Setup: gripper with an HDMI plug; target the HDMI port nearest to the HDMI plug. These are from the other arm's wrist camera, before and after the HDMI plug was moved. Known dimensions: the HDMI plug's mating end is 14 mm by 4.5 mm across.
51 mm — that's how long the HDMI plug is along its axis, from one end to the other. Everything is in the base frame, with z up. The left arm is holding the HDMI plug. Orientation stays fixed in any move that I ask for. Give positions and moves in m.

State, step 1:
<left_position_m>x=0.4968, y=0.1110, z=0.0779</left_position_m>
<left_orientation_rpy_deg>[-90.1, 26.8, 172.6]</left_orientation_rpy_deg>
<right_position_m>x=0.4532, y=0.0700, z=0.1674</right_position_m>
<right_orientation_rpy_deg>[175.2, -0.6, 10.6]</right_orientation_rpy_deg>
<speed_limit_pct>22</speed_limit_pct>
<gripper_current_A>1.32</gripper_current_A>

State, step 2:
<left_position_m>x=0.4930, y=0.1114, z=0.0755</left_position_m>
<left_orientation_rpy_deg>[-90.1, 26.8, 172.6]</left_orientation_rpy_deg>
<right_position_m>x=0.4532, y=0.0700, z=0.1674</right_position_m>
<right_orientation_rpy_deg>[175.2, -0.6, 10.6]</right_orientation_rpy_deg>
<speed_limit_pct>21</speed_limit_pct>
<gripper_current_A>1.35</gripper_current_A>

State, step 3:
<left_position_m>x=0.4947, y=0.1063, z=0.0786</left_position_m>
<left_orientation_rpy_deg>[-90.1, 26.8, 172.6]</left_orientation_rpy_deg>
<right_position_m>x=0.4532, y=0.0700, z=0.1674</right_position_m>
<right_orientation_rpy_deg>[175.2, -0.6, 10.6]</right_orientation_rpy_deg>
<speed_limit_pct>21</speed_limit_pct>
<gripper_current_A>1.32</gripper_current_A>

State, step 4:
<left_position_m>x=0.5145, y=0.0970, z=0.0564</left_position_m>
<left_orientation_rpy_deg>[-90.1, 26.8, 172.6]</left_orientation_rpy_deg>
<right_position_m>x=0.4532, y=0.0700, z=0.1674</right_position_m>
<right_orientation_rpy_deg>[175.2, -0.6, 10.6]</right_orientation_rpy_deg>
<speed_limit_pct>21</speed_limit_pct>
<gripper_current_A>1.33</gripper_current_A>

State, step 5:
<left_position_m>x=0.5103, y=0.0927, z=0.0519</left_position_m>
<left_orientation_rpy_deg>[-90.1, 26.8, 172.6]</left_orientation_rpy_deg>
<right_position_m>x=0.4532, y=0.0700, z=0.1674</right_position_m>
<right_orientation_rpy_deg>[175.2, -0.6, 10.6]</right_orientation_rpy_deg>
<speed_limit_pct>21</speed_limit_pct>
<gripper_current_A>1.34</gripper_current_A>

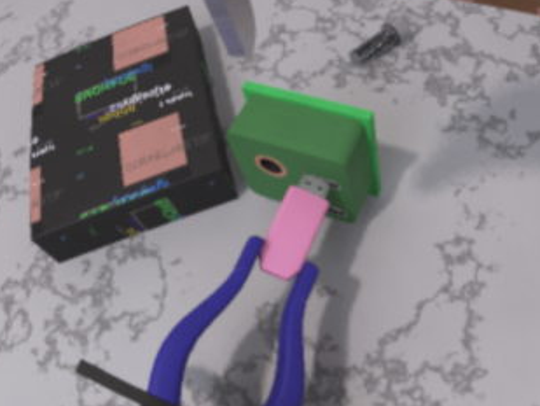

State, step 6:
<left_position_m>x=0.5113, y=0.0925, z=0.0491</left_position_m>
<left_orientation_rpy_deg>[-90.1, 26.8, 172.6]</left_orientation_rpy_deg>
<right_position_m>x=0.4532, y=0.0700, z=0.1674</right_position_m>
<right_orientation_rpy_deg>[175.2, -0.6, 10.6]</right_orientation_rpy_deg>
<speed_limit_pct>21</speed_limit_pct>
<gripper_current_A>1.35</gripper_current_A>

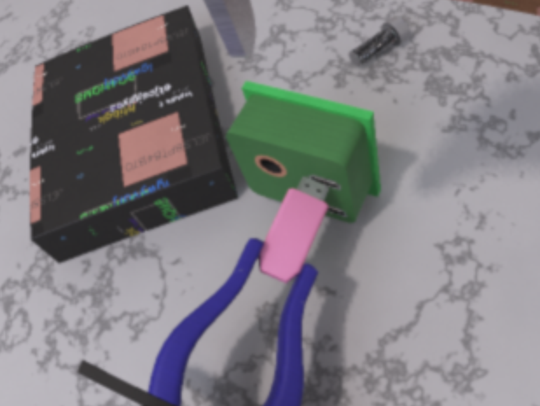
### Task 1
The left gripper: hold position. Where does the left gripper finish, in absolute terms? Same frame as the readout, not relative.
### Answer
x=0.5113, y=0.0925, z=0.0491
